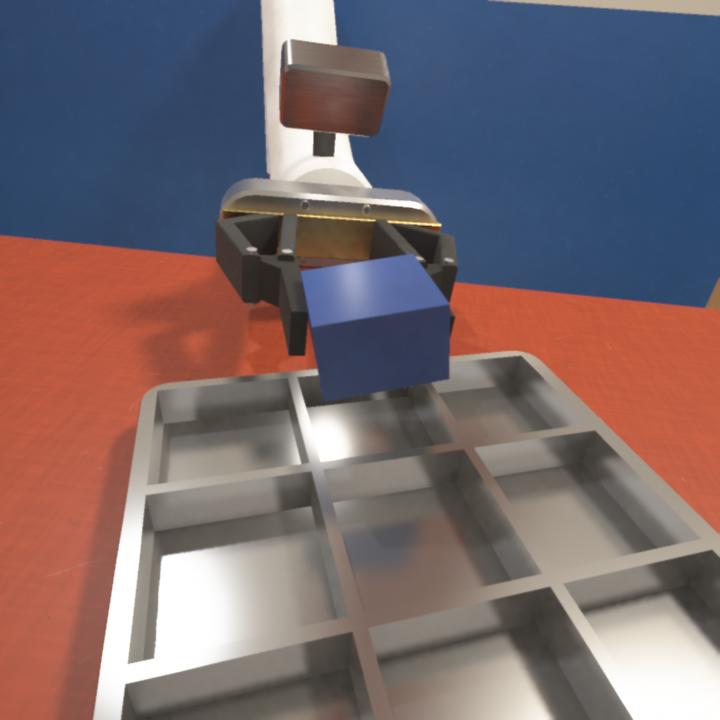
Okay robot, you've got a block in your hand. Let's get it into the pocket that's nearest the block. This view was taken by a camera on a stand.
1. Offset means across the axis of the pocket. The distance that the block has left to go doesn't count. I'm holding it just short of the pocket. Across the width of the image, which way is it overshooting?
To the left.
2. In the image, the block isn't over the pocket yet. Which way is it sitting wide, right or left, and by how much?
Left, 1.0 mm
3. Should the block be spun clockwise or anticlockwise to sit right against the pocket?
anticlockwise
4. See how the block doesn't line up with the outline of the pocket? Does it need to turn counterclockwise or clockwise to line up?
counterclockwise
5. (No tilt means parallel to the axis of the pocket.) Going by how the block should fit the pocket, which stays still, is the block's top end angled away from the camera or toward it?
The top end is angled 2 degrees toward the camera.
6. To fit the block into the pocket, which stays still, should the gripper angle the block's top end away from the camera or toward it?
Angle the top end 2 degrees away from the camera.
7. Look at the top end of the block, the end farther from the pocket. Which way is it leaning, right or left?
Left
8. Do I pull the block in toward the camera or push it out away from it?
Pull it in toward the camera, 7.8 mm.
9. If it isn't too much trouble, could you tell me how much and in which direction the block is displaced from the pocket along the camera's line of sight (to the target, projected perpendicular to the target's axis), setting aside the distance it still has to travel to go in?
7.8 mm away from the camera
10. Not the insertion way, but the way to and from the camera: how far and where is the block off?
7.8 mm too far from the camera
